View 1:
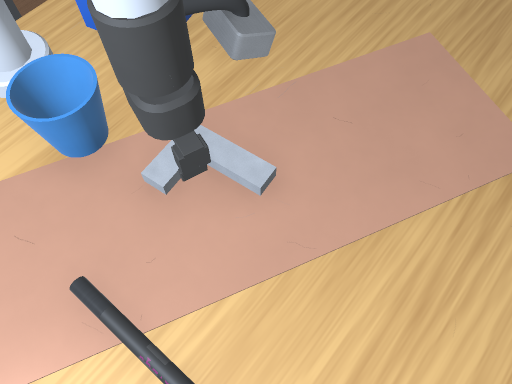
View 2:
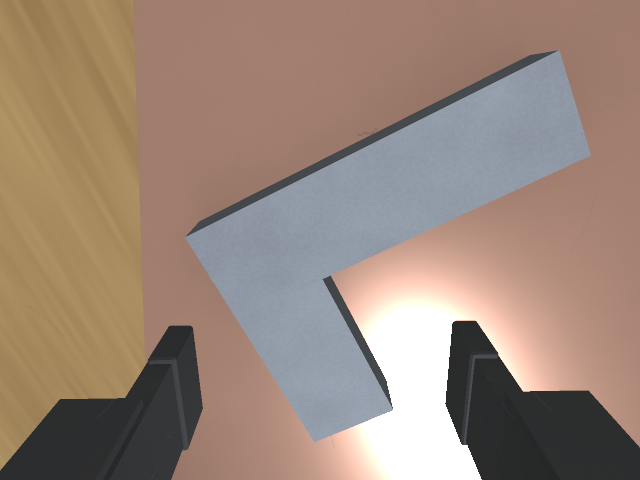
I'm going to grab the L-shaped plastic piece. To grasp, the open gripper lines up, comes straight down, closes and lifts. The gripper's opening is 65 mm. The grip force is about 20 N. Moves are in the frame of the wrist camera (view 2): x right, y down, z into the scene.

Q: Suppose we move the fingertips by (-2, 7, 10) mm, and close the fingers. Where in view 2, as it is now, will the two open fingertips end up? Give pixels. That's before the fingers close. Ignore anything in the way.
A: (201, 384) and (431, 380)

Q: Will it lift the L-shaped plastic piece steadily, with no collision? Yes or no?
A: No
